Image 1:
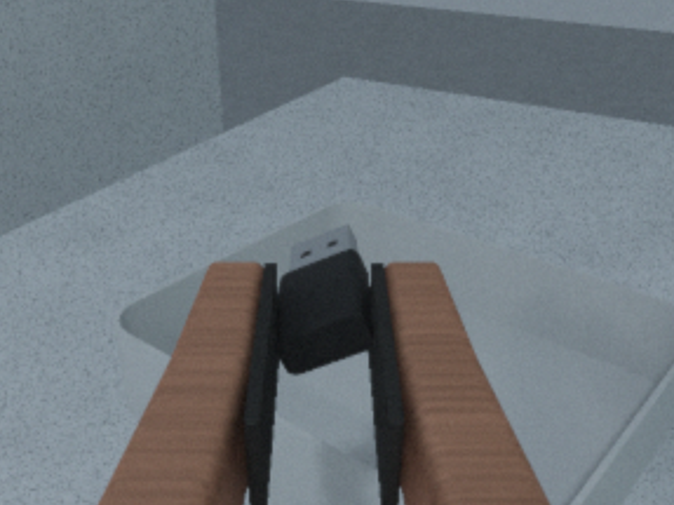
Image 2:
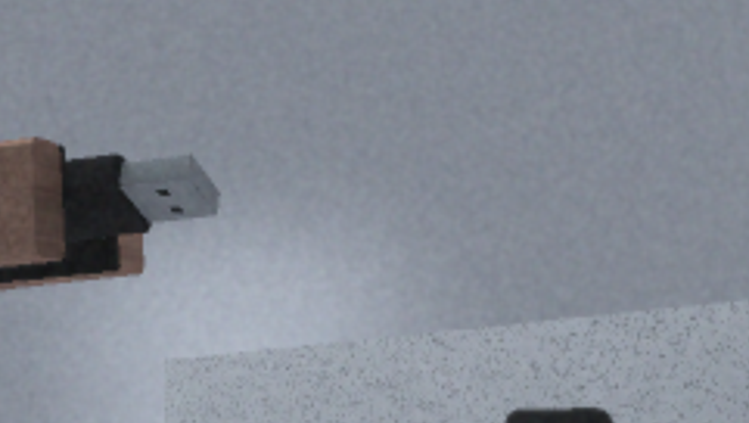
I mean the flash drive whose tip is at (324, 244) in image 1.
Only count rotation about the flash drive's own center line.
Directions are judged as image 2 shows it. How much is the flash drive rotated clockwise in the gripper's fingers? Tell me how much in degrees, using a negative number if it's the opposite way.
24

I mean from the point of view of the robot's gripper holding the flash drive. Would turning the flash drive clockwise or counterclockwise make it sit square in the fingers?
Clockwise

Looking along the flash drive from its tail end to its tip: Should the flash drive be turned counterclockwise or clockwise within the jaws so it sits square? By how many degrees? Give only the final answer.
Clockwise, 24°
